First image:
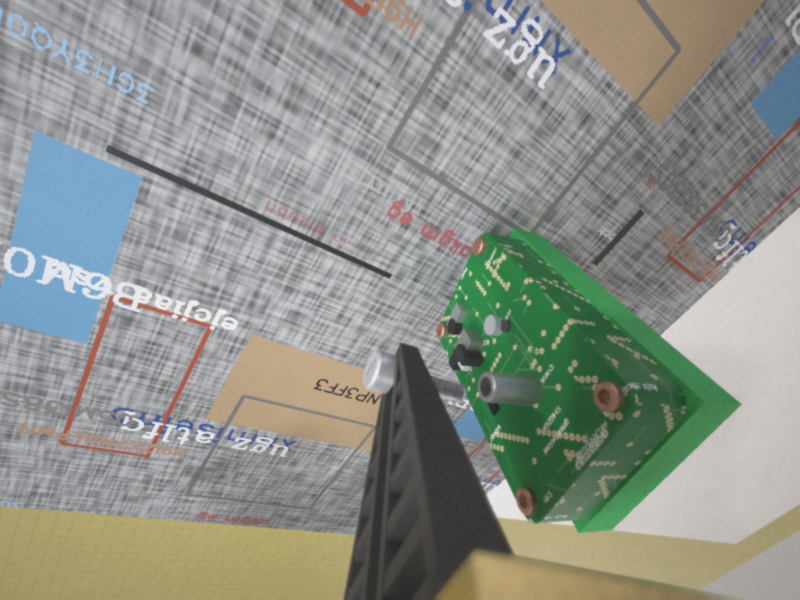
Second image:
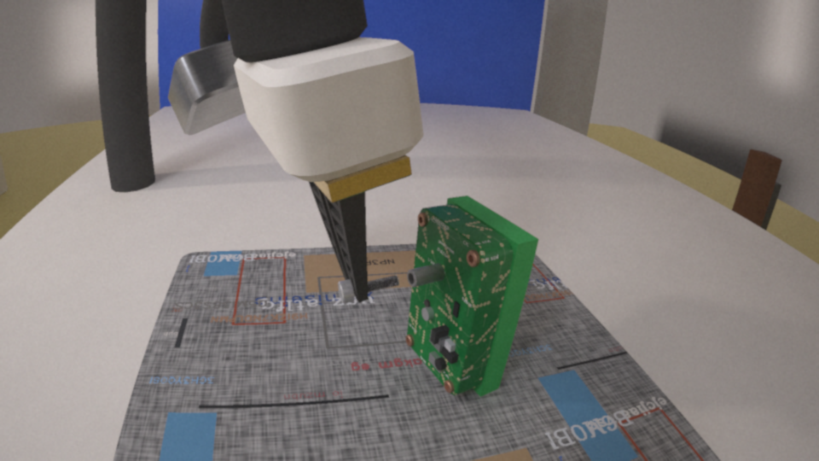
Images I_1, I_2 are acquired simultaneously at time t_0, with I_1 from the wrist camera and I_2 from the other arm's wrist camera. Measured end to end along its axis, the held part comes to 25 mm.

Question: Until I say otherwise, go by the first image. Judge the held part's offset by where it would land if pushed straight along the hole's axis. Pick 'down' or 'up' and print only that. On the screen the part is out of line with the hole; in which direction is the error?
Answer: down
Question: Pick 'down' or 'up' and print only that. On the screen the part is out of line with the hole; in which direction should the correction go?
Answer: up
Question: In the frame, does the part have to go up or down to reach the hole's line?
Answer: It has to go up in the frame.
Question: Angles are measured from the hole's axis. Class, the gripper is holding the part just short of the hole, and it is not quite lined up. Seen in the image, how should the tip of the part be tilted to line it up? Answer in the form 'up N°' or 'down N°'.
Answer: up 11°
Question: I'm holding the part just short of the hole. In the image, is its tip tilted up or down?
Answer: Down
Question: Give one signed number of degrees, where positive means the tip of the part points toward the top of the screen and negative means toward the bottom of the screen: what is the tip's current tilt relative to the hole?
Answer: -11
